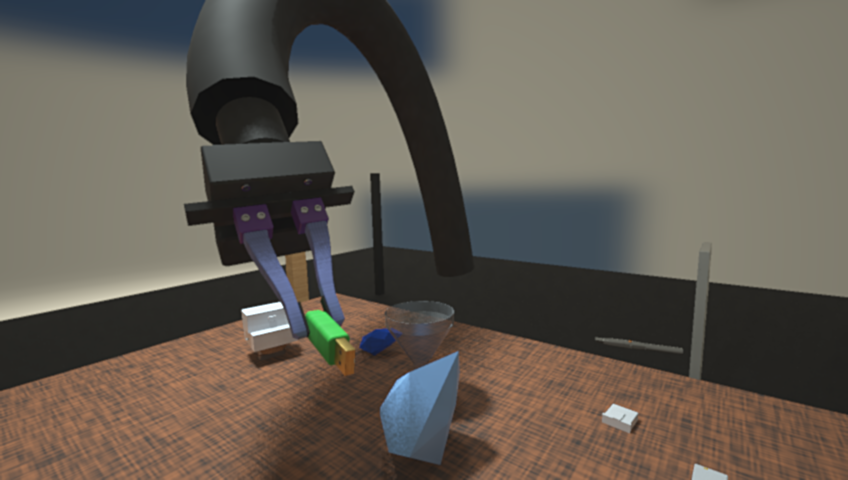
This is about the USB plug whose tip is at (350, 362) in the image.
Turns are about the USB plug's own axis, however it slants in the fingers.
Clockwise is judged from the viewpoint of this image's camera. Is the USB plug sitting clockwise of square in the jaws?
Yes
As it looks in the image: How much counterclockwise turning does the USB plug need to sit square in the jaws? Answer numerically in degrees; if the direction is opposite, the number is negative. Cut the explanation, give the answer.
8
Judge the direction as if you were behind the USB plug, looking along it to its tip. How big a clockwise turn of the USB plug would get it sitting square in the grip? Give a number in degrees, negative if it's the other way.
8
